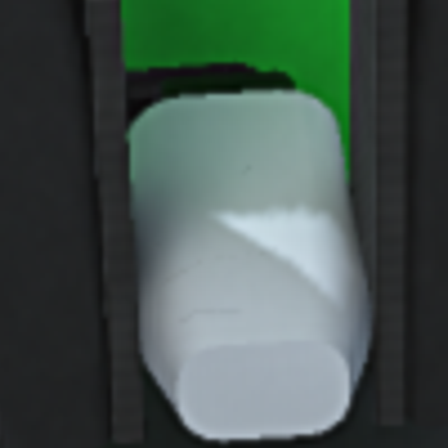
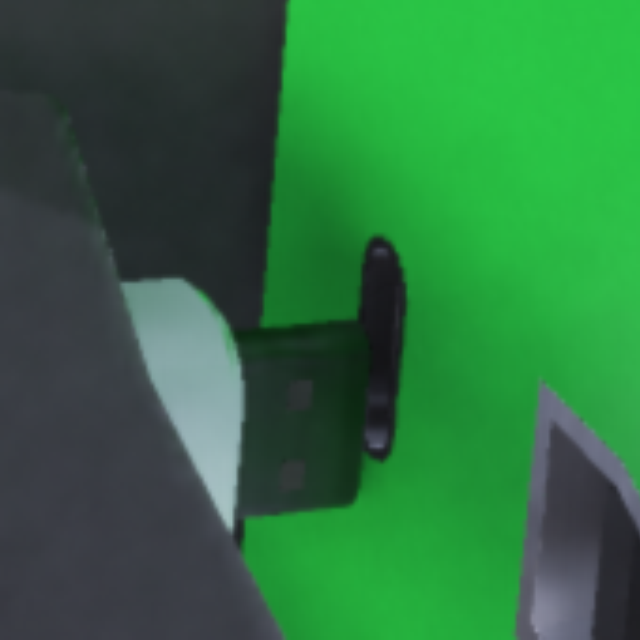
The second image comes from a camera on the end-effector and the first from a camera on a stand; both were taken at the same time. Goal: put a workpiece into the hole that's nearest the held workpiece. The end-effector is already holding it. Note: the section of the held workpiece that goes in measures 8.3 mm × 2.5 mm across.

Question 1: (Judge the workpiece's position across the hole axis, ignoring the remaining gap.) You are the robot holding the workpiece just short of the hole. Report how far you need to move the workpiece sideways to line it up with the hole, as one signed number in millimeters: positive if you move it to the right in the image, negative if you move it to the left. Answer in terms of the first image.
-2.4 mm

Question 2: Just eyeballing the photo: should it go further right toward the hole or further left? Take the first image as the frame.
It should go further left.

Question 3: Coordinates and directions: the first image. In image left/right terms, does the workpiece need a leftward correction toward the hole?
Yes

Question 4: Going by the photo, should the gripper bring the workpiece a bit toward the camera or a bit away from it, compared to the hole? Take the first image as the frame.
A bit away from the camera, 0.8 mm.

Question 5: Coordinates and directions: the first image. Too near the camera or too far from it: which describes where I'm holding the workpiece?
Too near the camera.

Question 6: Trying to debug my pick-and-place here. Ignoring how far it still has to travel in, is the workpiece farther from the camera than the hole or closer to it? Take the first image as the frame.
Closer
